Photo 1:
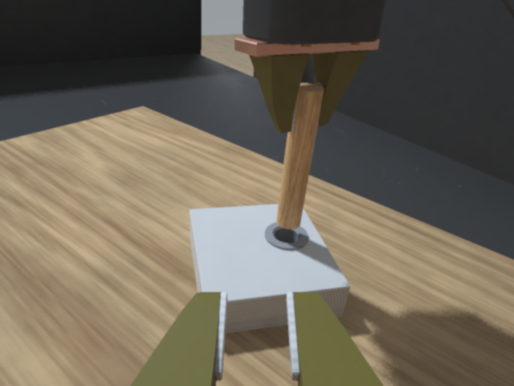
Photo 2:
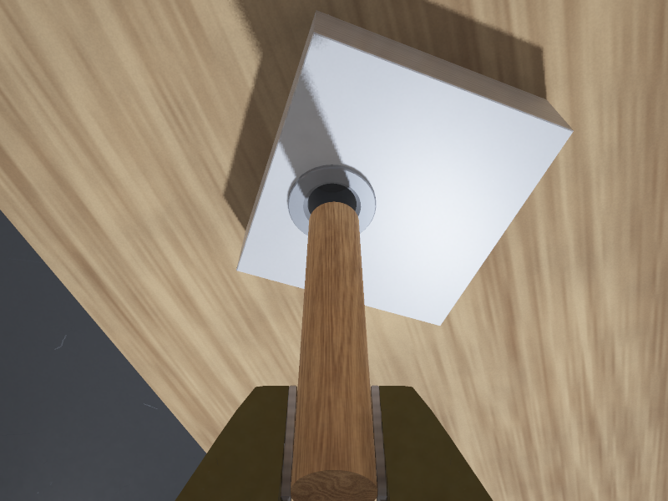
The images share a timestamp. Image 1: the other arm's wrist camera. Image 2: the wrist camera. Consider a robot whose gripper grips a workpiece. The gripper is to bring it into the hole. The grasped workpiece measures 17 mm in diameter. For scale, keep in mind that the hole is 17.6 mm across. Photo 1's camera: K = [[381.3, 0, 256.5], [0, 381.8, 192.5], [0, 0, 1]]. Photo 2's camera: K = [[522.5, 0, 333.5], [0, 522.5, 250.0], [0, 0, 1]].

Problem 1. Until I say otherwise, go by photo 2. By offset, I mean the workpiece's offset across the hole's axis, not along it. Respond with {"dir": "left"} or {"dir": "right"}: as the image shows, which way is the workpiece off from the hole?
{"dir": "right"}
